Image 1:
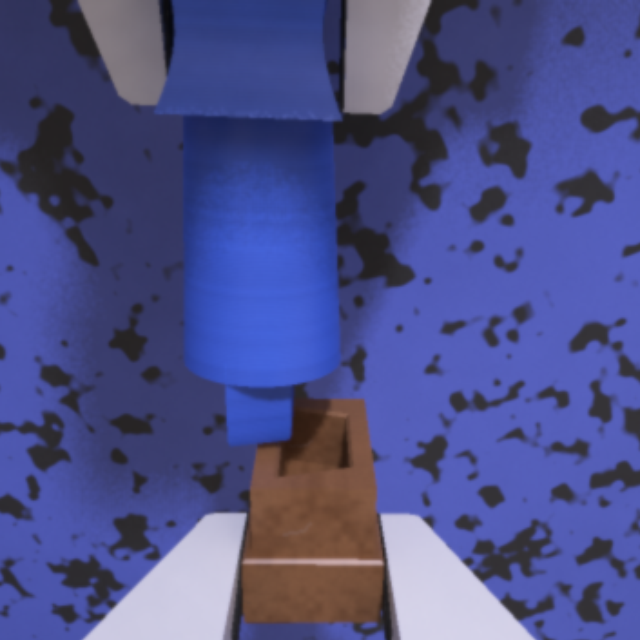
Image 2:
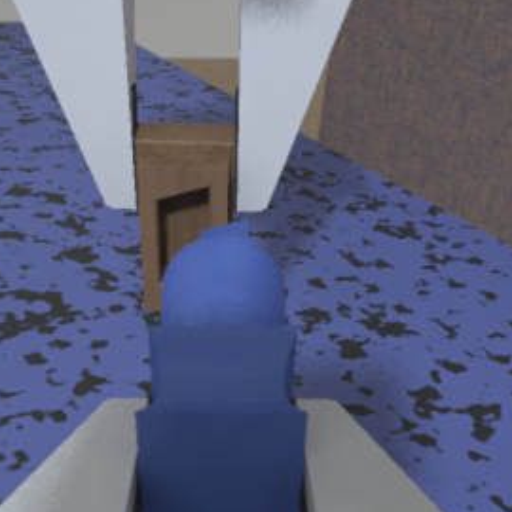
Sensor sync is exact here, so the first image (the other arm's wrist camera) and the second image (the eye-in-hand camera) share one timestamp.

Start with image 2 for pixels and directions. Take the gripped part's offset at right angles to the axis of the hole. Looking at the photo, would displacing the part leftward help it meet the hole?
Yes
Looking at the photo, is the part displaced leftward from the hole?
No
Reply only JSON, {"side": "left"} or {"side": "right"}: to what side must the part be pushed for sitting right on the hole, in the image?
{"side": "left"}
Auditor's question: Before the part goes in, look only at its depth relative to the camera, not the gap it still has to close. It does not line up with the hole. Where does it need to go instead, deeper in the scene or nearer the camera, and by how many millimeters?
Nearer the camera, 4.1 mm
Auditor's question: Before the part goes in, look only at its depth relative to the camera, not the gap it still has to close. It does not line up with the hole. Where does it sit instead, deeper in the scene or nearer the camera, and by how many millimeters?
Deeper in the scene, 4.1 mm
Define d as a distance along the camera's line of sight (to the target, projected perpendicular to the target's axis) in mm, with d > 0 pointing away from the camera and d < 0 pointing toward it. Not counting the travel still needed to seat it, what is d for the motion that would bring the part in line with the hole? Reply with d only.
-4.1
